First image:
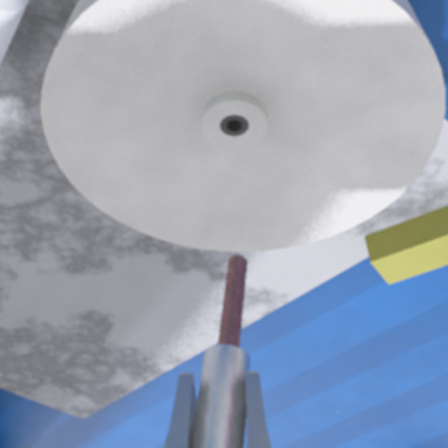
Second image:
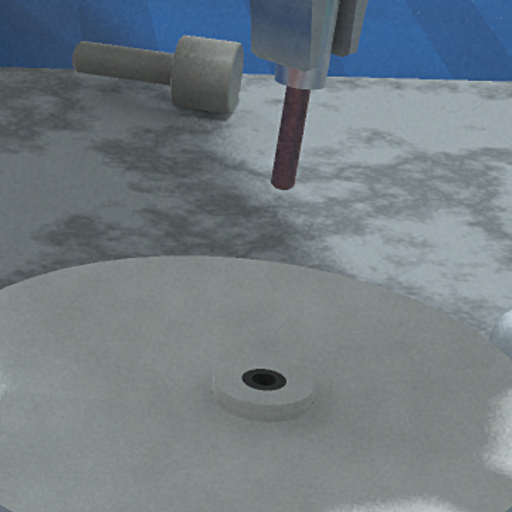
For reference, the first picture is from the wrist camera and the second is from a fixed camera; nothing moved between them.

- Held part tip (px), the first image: (238, 258)
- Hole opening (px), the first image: (234, 125)
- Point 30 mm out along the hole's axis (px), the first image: (234, 228)
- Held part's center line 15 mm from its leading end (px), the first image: (229, 338)
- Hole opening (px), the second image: (264, 379)
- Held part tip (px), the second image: (281, 187)
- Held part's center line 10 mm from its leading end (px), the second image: (291, 129)
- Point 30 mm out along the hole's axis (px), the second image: (280, 224)
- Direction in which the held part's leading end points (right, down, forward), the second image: [-0.12, 0.91, 0.40]
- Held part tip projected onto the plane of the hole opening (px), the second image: (262, 382)
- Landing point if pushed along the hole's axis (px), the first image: (237, 124)

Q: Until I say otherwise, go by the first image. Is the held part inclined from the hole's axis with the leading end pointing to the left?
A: No

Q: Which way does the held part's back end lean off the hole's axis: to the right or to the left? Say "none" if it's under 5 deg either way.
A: Left

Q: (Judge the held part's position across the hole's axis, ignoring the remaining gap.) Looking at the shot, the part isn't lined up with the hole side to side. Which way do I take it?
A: Left

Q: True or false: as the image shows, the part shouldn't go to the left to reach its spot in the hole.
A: False
